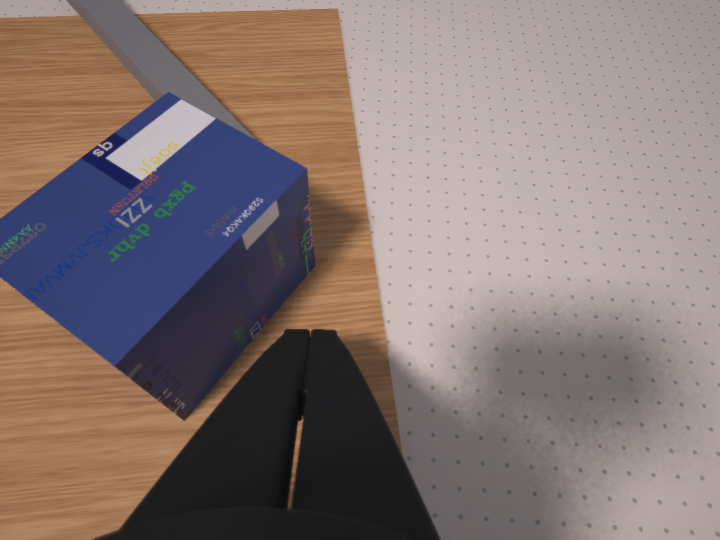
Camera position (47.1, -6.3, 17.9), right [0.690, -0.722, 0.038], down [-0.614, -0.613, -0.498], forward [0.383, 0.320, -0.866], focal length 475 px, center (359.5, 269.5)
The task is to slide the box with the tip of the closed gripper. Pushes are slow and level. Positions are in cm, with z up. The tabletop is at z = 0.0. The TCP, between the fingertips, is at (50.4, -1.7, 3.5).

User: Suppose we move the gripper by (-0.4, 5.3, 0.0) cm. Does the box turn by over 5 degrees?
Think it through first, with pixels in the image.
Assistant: The push goes from (310, 342) to (199, 250).
In the image, it goes mostly left.
The center of mass is at (176, 258). Projected to the push's height, it's at (172, 252).
The push's line passes above the center of mass.
Pushing left, above the center of mass, turns it counterclockwise.
Answer: Yes

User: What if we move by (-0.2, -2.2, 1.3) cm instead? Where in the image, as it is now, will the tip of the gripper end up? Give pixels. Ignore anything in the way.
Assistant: (356, 382)
